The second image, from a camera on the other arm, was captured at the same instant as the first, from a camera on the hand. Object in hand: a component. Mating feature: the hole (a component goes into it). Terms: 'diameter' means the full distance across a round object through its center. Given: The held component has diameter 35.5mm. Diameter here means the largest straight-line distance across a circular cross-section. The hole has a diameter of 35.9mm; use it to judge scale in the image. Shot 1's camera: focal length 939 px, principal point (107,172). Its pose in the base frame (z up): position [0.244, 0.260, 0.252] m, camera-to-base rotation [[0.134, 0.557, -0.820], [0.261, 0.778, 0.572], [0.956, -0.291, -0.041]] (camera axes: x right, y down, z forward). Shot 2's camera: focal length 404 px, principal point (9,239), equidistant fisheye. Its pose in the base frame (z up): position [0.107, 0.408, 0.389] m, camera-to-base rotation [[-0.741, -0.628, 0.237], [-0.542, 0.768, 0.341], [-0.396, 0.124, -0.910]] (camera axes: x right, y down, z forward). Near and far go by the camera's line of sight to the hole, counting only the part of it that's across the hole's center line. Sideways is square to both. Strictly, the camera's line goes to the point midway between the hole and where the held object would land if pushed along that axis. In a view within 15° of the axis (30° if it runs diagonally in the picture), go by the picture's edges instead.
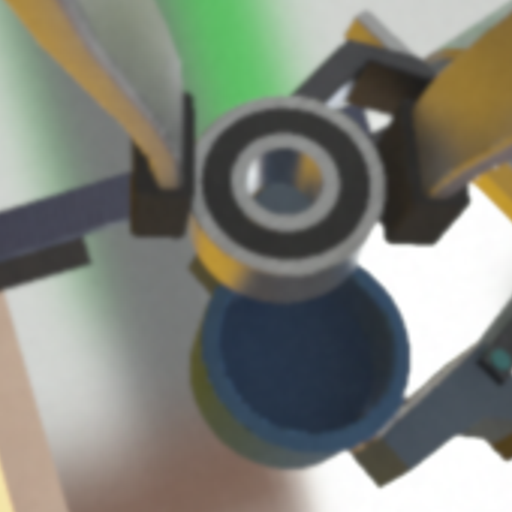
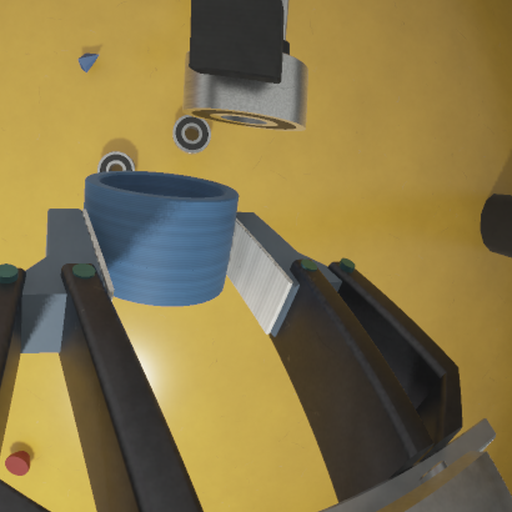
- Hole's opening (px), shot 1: (307,343)
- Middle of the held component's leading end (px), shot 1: (278,214)
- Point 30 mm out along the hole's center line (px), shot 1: (342,302)
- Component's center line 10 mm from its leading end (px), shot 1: (282,194)
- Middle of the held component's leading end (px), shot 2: (243,119)
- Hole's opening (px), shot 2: (162,182)
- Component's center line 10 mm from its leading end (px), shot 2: (246,84)
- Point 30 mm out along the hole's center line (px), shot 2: (167,75)
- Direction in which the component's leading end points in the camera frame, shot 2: [-0.07, 0.97, 0.24]
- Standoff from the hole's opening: 19.8 mm
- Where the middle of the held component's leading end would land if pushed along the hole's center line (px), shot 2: (237,190)
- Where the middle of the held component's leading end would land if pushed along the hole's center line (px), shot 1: (262,248)

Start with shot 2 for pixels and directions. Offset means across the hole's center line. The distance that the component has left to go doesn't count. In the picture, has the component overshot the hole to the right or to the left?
It has overshot to the right.

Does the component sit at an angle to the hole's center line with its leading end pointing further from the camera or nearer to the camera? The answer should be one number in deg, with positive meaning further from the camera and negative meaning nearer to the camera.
-6
